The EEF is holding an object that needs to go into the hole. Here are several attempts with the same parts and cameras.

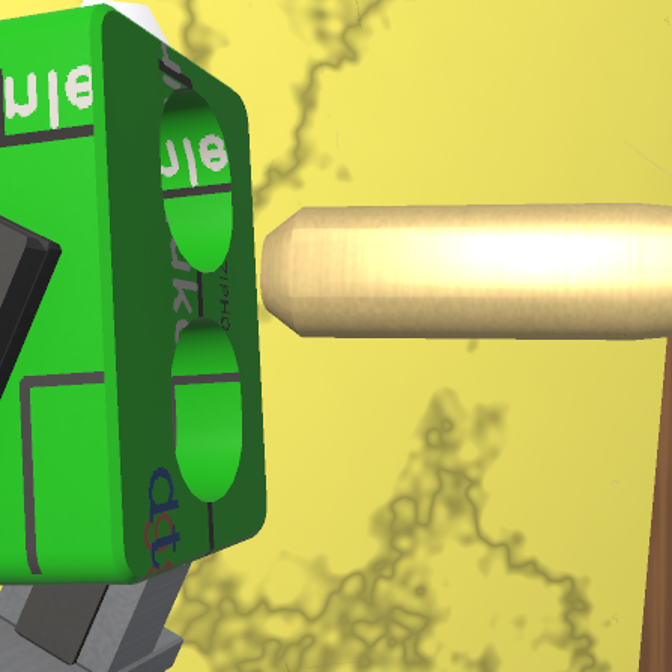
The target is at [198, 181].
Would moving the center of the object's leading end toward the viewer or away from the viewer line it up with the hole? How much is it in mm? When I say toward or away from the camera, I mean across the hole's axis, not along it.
4.2 mm away
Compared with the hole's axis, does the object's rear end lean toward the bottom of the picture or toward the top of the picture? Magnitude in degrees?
5 degrees down
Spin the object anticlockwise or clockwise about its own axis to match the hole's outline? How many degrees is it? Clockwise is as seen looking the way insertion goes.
6 degrees anticlockwise
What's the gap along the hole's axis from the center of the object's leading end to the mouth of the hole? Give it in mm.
9.1 mm

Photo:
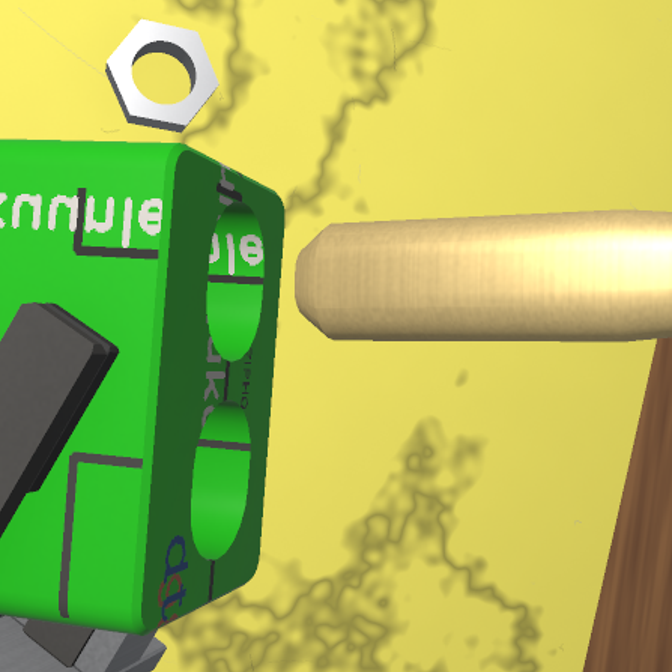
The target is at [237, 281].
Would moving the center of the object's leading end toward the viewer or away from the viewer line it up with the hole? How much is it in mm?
5.4 mm away
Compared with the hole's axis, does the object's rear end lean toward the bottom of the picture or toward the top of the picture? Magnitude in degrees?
4 degrees up
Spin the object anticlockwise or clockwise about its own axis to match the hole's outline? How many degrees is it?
0 degrees
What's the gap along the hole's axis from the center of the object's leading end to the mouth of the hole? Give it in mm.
12.0 mm

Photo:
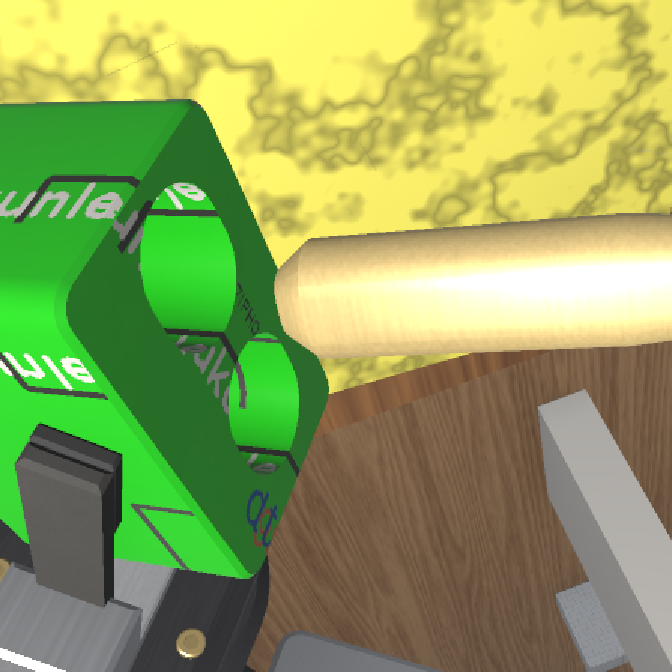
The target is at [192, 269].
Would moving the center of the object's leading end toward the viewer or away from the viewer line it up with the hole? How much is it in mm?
3.5 mm toward
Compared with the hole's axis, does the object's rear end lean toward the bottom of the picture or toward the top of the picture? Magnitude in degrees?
6 degrees up
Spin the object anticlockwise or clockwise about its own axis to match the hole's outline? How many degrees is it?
24 degrees anticlockwise
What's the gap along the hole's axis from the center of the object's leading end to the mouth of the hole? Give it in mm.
11.0 mm

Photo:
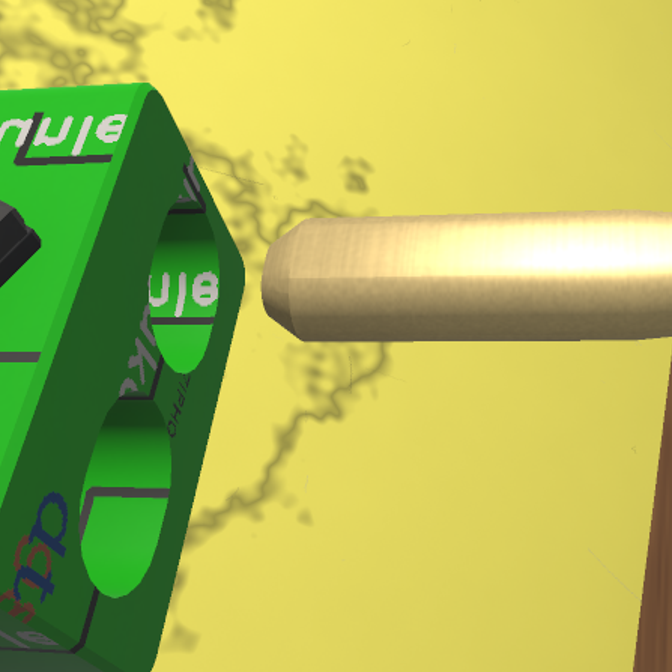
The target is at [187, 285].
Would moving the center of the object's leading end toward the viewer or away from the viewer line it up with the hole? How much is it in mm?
2.6 mm away
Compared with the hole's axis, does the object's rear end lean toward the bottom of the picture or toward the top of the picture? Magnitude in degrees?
0 degrees
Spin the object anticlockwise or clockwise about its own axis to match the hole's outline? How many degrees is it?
0 degrees
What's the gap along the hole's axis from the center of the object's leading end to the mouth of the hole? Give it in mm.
11.5 mm

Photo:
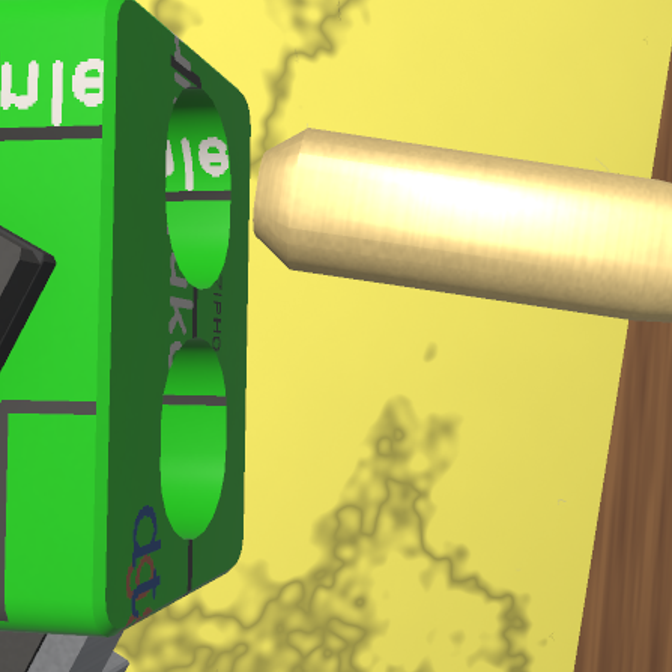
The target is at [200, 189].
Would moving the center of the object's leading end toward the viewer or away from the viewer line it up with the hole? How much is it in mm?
3.1 mm away
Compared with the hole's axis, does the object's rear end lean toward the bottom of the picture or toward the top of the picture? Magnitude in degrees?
9 degrees down
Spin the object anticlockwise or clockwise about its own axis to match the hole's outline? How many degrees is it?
0 degrees
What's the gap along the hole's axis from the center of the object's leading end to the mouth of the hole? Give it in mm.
7.8 mm

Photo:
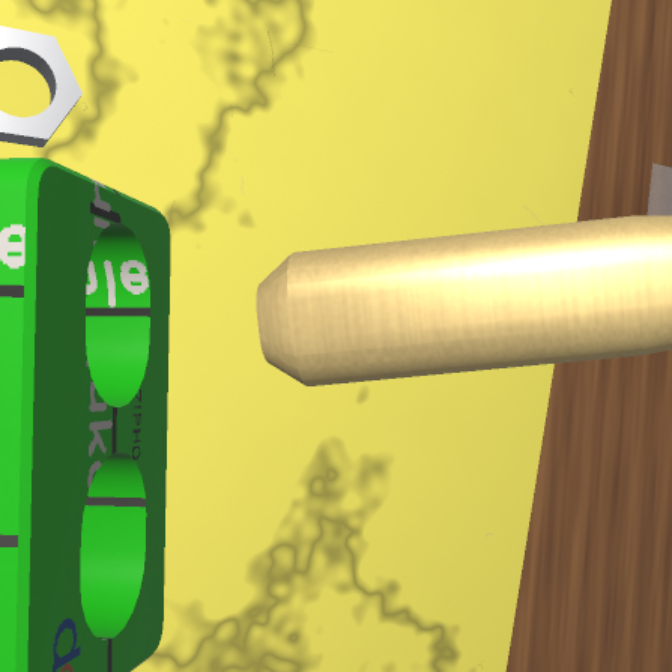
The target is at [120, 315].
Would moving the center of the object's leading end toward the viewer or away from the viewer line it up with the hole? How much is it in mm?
5.8 mm away
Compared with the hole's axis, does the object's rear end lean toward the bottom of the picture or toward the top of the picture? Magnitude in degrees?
6 degrees up
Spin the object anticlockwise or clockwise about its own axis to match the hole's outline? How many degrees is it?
5 degrees clockwise
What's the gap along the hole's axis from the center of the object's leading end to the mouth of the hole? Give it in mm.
19.0 mm

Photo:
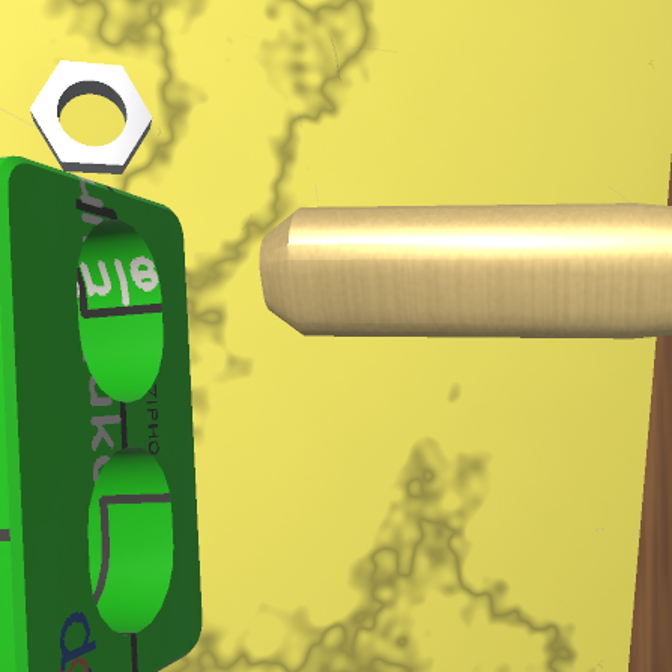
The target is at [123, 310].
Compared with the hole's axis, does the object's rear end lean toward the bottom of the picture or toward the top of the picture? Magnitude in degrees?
5 degrees down
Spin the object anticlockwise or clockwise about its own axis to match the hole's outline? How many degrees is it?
30 degrees clockwise
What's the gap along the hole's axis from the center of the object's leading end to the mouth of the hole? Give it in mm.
18.8 mm

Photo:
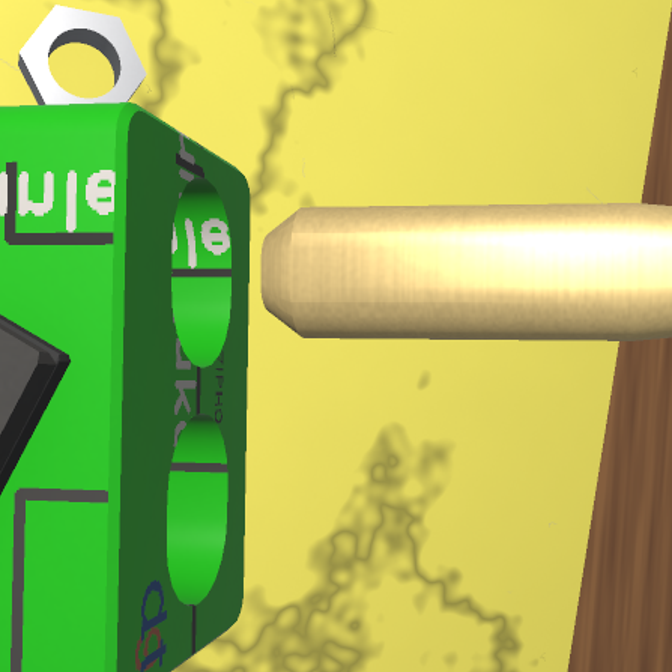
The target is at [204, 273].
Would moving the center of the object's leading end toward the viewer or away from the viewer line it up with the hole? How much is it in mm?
0.0 mm
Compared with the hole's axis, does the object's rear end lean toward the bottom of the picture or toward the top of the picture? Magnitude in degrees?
0 degrees
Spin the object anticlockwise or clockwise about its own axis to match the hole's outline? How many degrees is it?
0 degrees
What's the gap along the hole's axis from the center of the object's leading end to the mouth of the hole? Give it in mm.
7.8 mm
